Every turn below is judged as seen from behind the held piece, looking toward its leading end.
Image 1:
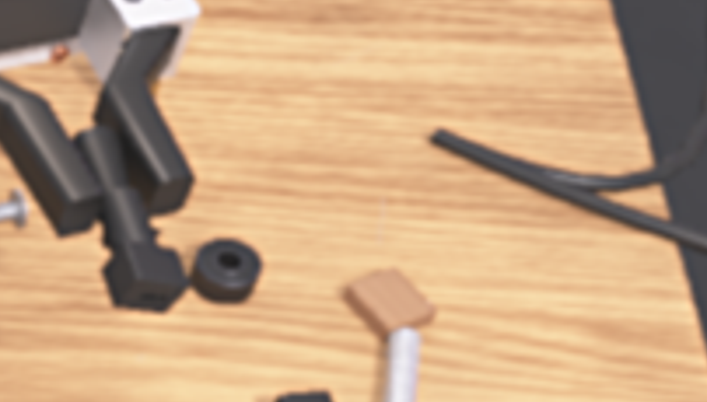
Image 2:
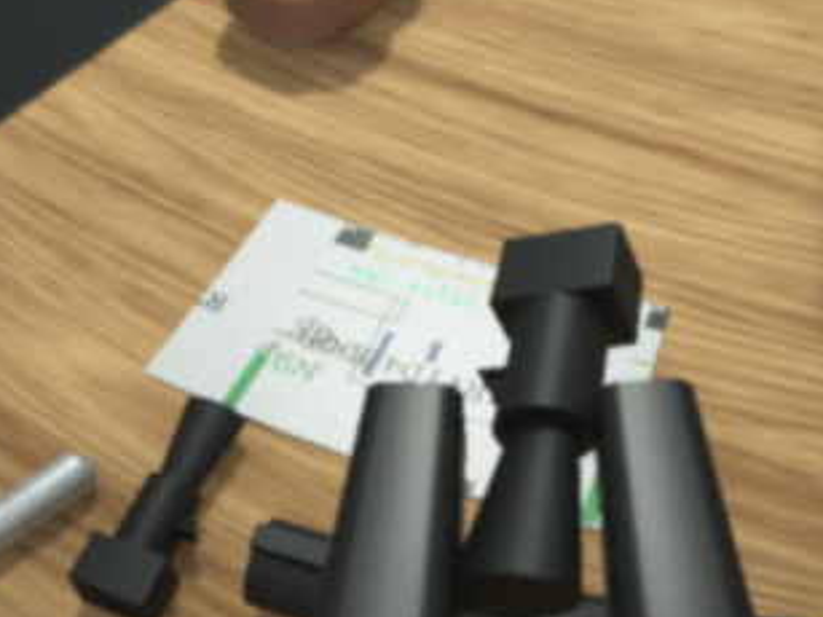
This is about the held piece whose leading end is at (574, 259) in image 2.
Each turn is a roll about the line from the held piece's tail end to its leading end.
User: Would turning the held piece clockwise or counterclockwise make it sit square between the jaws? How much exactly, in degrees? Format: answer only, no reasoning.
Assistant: 19° clockwise
